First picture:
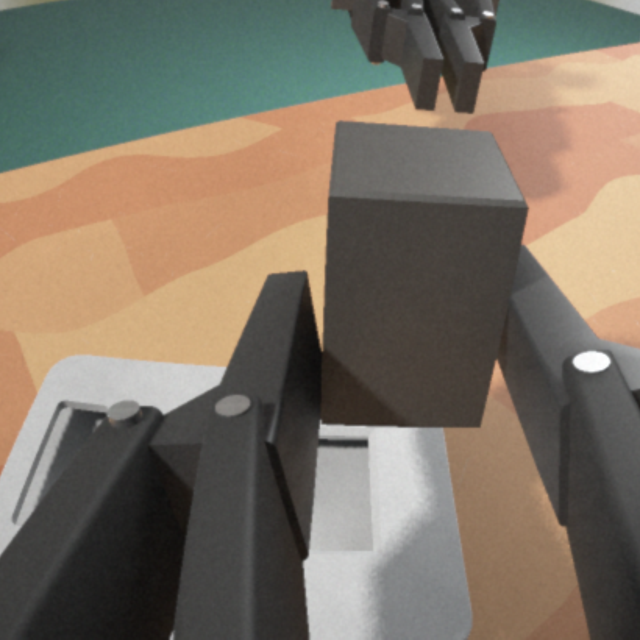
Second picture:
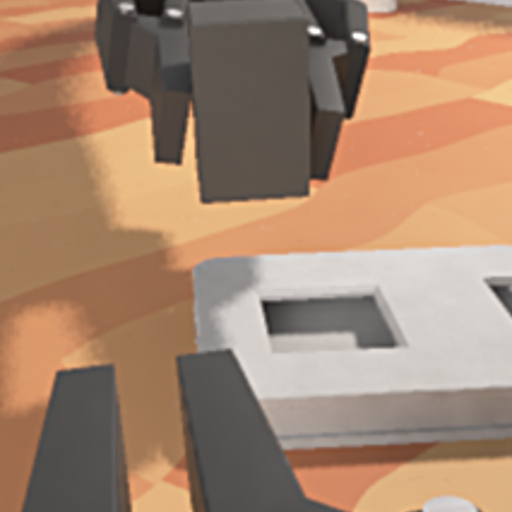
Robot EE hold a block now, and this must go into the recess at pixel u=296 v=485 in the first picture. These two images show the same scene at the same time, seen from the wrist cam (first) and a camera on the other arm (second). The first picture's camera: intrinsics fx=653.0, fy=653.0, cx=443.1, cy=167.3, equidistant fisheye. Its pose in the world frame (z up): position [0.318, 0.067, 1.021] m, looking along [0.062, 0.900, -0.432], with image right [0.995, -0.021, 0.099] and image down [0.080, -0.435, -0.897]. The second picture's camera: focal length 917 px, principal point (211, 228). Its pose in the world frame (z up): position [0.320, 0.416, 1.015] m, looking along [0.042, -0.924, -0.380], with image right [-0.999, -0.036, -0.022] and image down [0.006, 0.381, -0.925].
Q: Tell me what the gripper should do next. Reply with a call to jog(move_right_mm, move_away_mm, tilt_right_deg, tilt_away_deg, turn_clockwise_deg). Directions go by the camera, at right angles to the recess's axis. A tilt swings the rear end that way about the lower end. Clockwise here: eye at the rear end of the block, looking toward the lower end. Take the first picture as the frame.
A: jog(-22.7, 3.3, -2, -2, 0)
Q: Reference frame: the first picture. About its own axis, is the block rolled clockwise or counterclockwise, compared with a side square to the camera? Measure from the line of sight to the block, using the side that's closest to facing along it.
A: counterclockwise
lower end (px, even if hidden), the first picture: (396, 376)
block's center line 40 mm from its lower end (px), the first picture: (416, 206)
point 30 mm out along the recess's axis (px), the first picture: (290, 406)
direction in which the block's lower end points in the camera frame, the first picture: [-0.12, 0.91, 0.40]
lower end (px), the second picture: (250, 182)
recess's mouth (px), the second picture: (326, 316)
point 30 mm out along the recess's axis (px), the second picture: (328, 225)
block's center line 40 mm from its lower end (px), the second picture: (245, 44)
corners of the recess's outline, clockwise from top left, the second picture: (258, 292), (373, 287), (401, 344), (272, 350)
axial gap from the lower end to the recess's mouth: 43.3 mm
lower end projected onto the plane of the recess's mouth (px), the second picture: (250, 315)
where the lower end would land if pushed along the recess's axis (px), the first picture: (387, 496)
